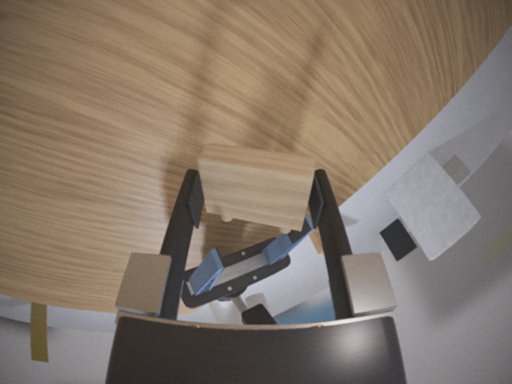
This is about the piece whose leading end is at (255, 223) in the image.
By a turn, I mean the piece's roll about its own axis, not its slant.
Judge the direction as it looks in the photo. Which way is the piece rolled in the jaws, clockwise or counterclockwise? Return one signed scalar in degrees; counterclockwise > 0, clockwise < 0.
-14
